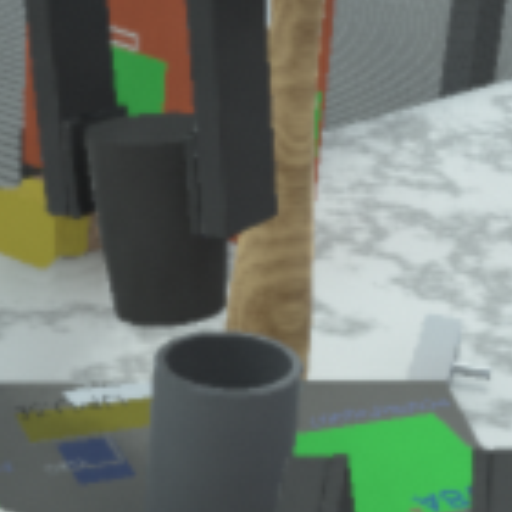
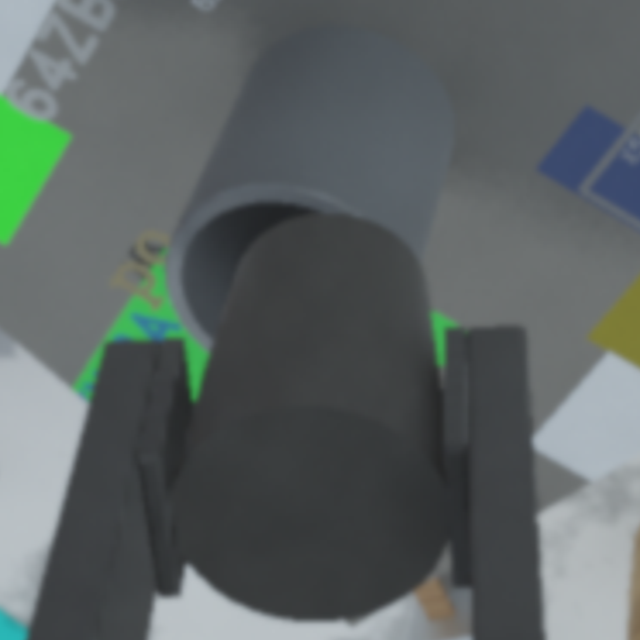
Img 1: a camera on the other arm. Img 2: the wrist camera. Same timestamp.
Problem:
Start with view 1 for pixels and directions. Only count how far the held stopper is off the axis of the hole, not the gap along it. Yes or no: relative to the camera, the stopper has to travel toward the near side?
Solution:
No

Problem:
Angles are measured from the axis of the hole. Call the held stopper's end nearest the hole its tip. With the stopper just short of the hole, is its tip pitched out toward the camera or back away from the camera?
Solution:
Out toward the camera

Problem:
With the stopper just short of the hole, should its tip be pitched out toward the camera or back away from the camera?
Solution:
Back away from the camera

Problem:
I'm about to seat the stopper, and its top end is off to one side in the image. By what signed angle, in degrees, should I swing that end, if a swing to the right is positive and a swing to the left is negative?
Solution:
8°

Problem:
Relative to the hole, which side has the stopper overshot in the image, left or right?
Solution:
Left

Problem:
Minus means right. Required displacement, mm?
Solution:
-11 mm
